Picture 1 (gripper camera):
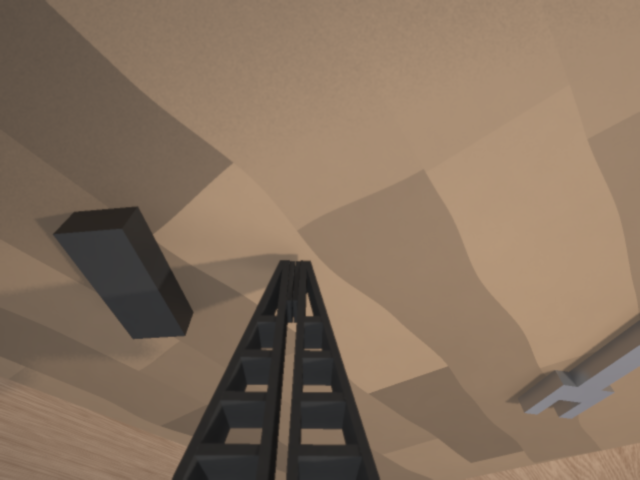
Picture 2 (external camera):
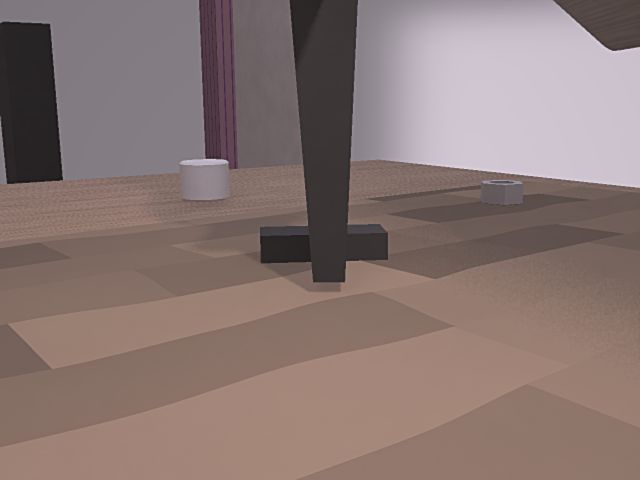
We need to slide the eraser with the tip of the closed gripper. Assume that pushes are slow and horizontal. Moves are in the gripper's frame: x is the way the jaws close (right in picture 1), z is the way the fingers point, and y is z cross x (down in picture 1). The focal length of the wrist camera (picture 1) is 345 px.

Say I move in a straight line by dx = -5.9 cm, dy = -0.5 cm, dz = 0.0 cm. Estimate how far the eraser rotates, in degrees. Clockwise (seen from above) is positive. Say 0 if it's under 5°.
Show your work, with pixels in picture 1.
The push goes from (295, 271) to (129, 259).
In picture 1, it goes mostly left.
The center of mass is at (135, 279).
The push's line passes above the center of mass.
Pushing left, above the center of mass, turns it counterclockwise.
Answer: -23

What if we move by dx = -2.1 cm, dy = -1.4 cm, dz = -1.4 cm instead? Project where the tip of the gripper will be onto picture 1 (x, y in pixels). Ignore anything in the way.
(222, 271)

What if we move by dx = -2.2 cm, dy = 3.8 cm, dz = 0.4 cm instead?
(249, 325)

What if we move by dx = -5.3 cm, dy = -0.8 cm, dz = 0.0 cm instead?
(145, 253)

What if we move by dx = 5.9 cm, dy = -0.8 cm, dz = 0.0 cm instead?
(461, 257)

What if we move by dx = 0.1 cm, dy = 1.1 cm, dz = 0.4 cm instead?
(298, 283)

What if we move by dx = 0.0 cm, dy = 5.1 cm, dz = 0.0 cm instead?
(298, 349)

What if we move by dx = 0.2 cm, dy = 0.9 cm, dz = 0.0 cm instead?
(302, 288)
